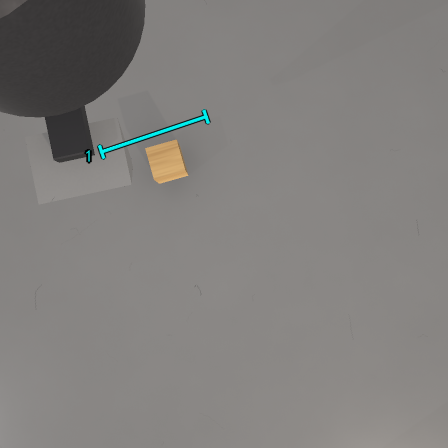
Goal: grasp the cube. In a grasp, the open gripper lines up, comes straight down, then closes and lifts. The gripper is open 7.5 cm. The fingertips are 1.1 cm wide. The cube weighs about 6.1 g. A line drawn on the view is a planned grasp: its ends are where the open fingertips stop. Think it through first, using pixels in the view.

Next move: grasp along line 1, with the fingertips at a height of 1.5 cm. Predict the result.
Open fingertips: (101, 151) and (206, 116)
Way in: clear.
Between the pads: nothing. They close 0.3 cm to the side of it.
Answer: The fingers miss it, and close on air.
